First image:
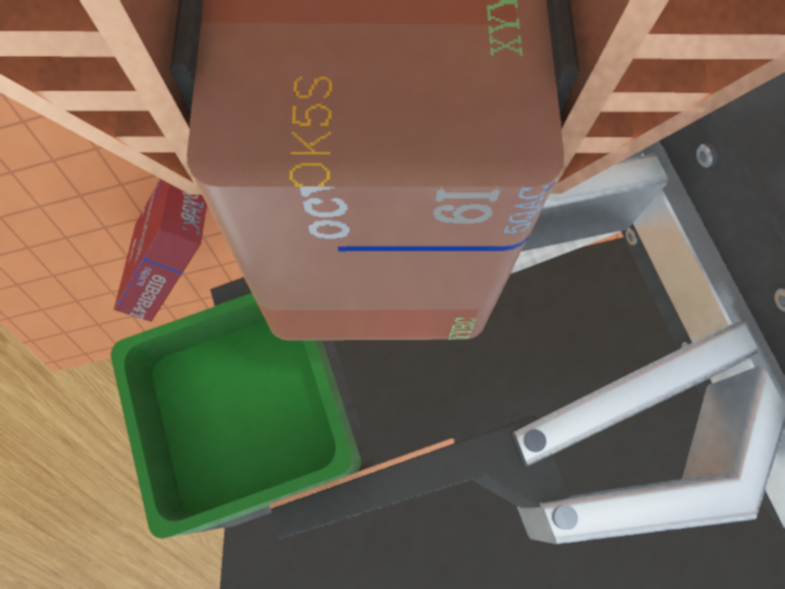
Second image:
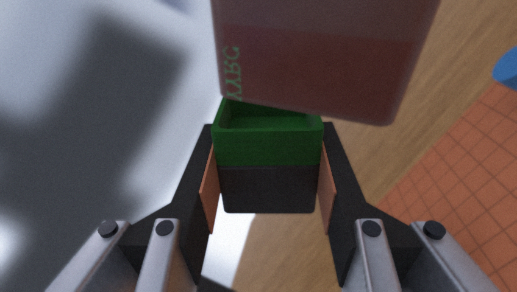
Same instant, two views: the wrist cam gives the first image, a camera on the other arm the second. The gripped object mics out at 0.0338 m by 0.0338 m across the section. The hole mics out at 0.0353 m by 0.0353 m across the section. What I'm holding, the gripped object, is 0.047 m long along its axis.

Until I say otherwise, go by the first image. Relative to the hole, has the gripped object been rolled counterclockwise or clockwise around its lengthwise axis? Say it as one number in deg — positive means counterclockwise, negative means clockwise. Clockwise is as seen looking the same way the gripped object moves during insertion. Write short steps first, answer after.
Across its leading end, its midline runs from [272, 240] to [480, 239]
Matched to the hole, that would run from [276, 270] to [473, 210]
So it's rolled about 18° clockwise
Final answer: -18
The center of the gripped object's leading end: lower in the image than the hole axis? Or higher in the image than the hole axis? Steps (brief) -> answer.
Leading end at [377, 239], hole at [226, 404]
Gap along the axis ≈ 25.1 mm
Pushed straight in, it lands at [389, 284]
Its miss has a component of 117.0 px up in the image
Scale that way ≈ 5.02 px/mm
Offset = 117.0 / 5.02 = 23.3 mm
Final answer: higher
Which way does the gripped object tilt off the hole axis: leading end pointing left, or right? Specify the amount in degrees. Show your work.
Leading end at [377, 239]
30 mm back along its center line: [376, 135]
If it were straight, that would be at [353, 150]
The difference has a component of 23.2 px right
At about 8.26 px/mm, that's 23.2 / 8.26 = 2.8 mm
Its back end leans asin(2.8 / 30) = 5° that way, so its leading end points left
Final answer: left, 5°
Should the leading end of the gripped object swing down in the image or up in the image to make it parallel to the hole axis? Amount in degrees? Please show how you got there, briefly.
Leading end at [377, 239]
30 mm back along its center line: [376, 135]
If it were straight, that would be at [353, 150]
The difference has a component of 15.8 px up in the image
At about 7.44 px/mm, that's 15.8 / 7.44 = 2.1 mm
Its back end leans asin(2.1 / 30) = 4° that way, so its leading end points down in the image
Final answer: up, 4°
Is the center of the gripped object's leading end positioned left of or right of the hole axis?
right
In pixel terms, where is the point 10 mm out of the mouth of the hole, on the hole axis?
[209, 397]
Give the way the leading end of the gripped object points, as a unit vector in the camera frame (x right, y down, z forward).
[-0.02, 0.35, 0.94]
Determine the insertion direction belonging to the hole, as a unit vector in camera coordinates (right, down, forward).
[0.07, 0.28, 0.96]
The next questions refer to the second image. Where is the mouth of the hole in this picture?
[267, 106]
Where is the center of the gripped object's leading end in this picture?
[314, 74]
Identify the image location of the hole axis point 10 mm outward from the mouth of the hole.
[266, 82]
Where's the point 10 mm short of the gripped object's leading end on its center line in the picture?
[320, 28]
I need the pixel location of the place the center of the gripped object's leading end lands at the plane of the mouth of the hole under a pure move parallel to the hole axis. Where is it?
[307, 161]
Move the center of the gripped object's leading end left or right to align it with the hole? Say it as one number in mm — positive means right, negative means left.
-13.6
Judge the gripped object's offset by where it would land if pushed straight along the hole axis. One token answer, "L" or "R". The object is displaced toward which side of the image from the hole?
R
